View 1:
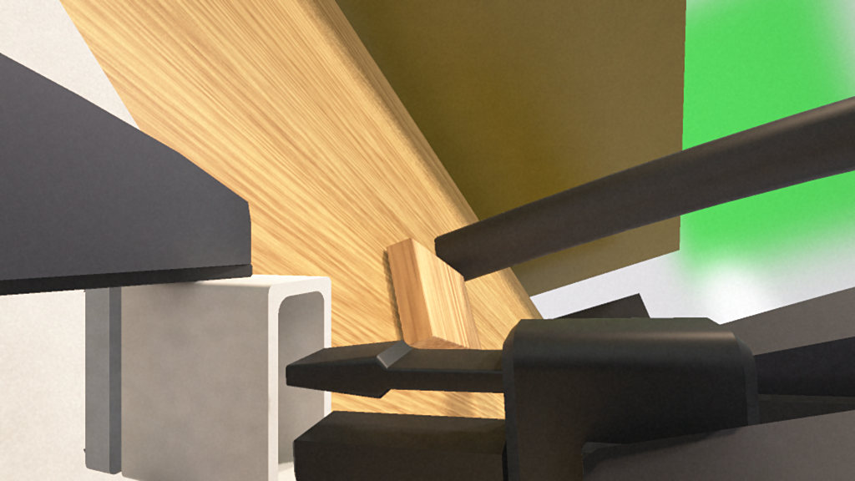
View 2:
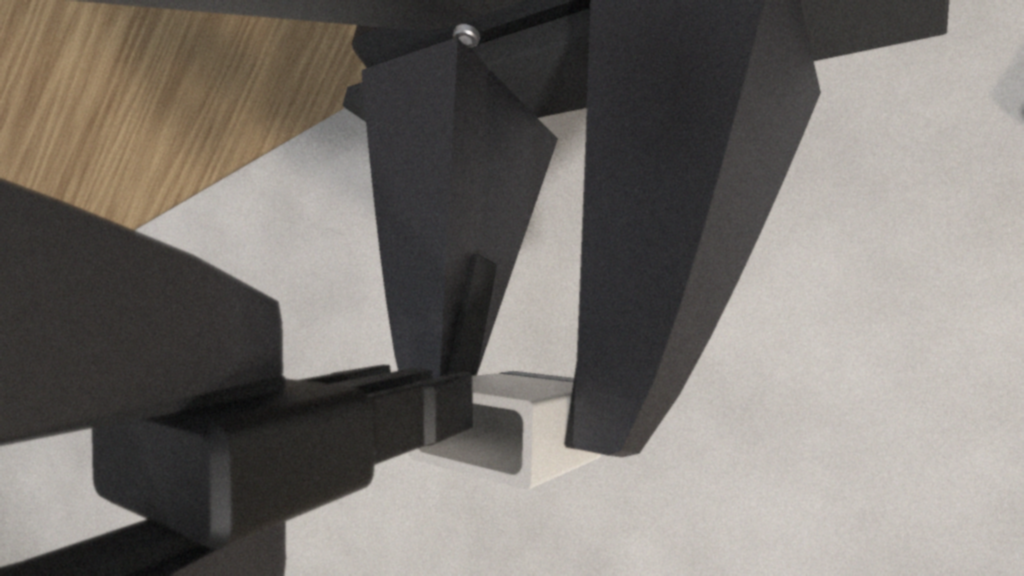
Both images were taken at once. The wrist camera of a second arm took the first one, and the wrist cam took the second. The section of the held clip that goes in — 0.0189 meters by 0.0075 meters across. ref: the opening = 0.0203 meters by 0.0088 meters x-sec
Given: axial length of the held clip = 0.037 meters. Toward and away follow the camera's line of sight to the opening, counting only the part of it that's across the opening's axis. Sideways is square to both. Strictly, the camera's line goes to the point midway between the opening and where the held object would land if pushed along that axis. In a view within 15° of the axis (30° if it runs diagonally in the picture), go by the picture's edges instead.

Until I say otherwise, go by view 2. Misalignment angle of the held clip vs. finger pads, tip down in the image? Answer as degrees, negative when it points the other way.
0

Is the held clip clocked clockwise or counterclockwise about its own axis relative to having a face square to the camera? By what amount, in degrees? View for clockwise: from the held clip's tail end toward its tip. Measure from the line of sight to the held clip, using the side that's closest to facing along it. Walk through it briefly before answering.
Across its tip, its midline runs from (424, 368) to (425, 420)
Square to the camera, that would run from (418, 368) to (430, 420)
So it's rolled about 17° clockwise
=> 17 deg clockwise

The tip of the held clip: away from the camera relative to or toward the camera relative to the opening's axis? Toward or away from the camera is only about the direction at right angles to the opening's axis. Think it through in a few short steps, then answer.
View 2: tip at (424, 394), opening at (465, 432)
View 1: tip at (311, 443), opening at (303, 383)
Let g be the gap along the axis, d the offset away from view 2's camera, and s the offset downward in view 2
s ≈ -6.4 mm
In view 2 it looks 4.5 mm out along the axis: 0.67 g + 0.74 d + 0.04 s = 4.5
In view 1 it looks 5.4 mm across the axis (down is positive): 0.81 d - 0.59 s = 5.4
Solving: g = 4.9 mm, d = 2.0 mm
=> Away

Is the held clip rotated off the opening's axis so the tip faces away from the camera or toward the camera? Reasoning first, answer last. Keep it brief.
If it were straight, the held clip would be seen about 45° from end-on
It's seen about 43° from end-on
Its tail end leans 45 - 43 = 2° toward the camera, so its tip points away from the camera
=> Away

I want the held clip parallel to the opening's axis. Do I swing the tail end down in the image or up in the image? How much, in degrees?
4 deg up
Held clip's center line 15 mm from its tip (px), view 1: (462, 454)
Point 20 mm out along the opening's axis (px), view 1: (477, 404)
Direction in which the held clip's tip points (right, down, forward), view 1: [-0.96, 0.06, 0.28]
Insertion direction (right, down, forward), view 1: [-0.94, 0.00, 0.34]
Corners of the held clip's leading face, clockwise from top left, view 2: (381, 364), (472, 373), (473, 428), (382, 413)
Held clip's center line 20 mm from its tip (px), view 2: (305, 426)
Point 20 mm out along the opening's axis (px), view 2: (353, 461)
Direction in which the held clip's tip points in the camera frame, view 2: [0.54, -0.02, 0.84]
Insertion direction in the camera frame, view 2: [0.58, 0.04, 0.81]
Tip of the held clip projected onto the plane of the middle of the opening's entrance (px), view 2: (447, 390)
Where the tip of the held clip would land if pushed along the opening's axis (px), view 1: (270, 436)
